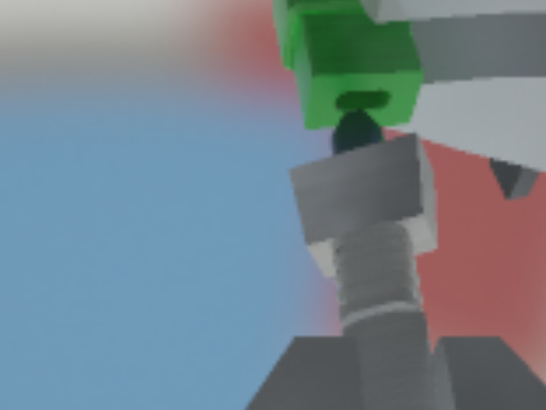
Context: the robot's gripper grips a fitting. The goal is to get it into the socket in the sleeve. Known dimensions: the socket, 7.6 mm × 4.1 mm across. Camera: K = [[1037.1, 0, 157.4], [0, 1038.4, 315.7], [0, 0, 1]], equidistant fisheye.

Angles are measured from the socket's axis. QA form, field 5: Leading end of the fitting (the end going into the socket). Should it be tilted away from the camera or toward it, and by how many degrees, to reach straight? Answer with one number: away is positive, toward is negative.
-8°
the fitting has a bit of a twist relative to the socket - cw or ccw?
ccw
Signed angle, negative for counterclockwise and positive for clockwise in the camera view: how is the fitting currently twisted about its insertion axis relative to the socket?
-25°
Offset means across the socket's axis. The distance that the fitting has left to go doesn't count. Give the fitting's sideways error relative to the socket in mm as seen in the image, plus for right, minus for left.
-2 mm
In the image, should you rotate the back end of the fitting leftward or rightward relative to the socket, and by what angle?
Rightward, 3°
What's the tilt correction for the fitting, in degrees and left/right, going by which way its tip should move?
3° left
